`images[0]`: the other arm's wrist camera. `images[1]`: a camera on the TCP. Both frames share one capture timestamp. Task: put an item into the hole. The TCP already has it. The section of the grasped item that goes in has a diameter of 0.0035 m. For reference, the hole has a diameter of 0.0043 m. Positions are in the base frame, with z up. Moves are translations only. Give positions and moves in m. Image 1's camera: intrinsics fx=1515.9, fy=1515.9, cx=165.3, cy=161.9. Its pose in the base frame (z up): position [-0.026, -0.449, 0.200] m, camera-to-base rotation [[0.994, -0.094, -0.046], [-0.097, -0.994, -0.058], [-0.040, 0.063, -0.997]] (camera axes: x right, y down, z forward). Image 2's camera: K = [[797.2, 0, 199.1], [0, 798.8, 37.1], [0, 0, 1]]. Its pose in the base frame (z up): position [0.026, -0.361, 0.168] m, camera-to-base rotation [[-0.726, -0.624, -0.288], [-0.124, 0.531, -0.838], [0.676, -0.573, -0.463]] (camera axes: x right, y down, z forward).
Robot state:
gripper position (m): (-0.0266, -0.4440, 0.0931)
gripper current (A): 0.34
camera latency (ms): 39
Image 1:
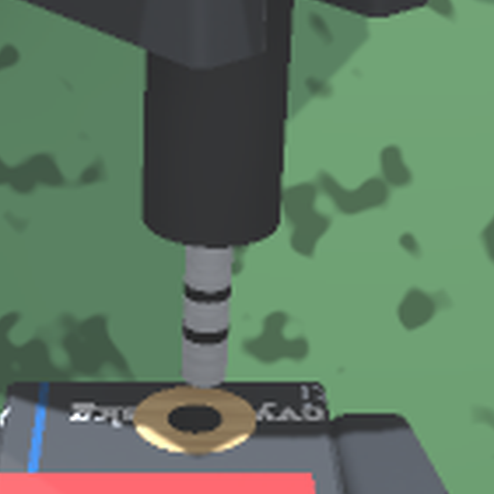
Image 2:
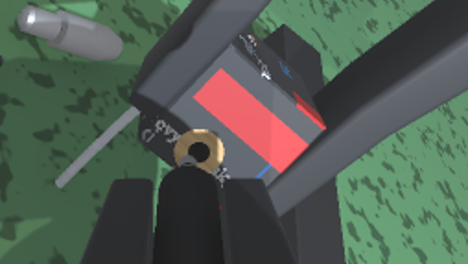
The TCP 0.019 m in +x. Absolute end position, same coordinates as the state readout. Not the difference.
(-0.0076, -0.4440, 0.0931)
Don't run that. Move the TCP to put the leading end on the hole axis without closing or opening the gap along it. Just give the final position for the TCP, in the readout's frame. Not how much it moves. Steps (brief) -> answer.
Now at (-0.0266, -0.4440, 0.0931)
Move by (-0.0007, -0.0007, 0.0023)
x: -0.0266 - 0.0007 = -0.0273
y: -0.4440 - 0.0007 = -0.4447
z: 0.0931 + 0.0023 = 0.0954
Final answer: (-0.0273, -0.4447, 0.0954)
